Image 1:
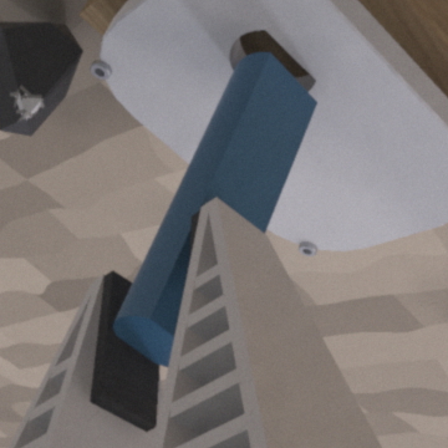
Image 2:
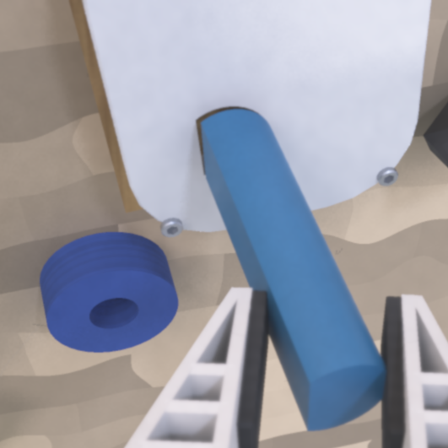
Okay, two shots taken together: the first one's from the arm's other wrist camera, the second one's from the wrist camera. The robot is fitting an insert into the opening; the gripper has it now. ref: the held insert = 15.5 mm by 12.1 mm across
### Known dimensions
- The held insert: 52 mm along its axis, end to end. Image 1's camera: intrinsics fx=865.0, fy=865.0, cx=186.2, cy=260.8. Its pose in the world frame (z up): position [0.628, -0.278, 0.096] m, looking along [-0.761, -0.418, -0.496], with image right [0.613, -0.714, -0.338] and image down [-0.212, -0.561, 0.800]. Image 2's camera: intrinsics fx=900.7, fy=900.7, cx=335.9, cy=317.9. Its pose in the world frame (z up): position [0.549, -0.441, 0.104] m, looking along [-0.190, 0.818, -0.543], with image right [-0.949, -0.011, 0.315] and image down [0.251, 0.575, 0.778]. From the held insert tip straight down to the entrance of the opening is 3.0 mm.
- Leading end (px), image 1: [276, 86]
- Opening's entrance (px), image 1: [272, 66]
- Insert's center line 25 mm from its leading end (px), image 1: [226, 198]
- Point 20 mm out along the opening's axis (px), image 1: [237, 151]
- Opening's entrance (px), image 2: [225, 142]
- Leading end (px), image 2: [228, 146]
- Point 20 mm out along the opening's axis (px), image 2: [256, 227]
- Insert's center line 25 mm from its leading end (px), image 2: [276, 254]
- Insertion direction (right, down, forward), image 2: [-0.31, -0.78, 0.54]
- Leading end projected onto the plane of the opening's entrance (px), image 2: [224, 133]
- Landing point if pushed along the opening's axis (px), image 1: [281, 73]
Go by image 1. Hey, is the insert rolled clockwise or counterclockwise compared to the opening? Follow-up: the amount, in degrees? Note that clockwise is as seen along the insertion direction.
3 degrees clockwise
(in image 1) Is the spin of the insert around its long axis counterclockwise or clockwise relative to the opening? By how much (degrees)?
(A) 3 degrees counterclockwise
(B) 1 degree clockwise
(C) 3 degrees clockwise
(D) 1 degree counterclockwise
C
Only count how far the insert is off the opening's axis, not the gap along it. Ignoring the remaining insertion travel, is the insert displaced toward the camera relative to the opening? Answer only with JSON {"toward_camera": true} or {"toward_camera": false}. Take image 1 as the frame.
{"toward_camera": false}
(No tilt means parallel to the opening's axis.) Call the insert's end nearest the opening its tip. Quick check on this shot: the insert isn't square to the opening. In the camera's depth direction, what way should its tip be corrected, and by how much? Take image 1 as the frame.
Away from the camera, 2°
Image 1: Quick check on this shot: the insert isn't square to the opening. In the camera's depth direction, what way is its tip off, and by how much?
Toward the camera, 2°
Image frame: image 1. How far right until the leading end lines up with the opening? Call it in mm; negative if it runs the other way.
-1.8
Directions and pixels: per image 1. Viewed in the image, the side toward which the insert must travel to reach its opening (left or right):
Left
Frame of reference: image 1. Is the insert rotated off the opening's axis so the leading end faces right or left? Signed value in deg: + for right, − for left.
1
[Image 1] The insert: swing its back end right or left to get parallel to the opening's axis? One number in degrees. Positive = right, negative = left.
1
